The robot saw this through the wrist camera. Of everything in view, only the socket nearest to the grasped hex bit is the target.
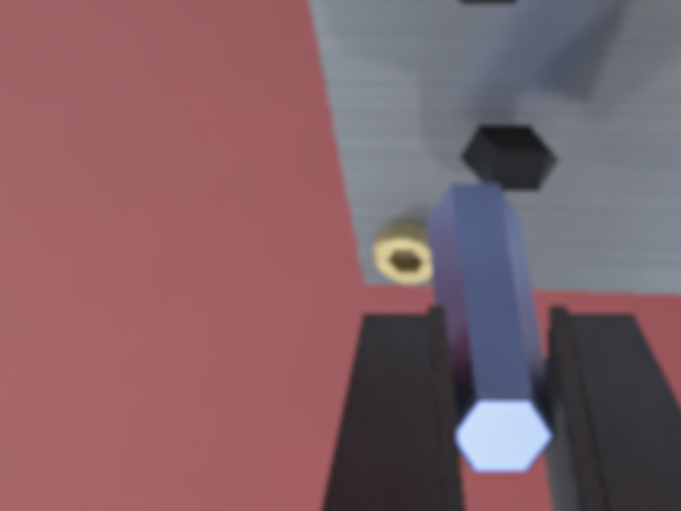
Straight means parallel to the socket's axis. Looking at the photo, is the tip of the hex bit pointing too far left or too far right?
It's pointing too far left.
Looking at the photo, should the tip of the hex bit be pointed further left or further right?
It should be pointed further right.
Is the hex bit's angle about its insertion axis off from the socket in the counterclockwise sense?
No.
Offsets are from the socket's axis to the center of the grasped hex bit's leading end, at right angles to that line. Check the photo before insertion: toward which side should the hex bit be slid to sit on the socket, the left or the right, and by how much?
The right, 2 mm
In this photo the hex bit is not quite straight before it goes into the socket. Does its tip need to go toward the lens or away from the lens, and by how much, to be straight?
Toward the lens, 15°
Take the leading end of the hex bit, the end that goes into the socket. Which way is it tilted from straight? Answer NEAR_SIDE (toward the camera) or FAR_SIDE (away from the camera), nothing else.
FAR_SIDE
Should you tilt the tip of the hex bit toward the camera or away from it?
toward
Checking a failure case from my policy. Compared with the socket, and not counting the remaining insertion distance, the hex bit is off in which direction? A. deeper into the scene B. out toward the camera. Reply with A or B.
A
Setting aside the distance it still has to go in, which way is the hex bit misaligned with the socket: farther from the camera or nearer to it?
Farther
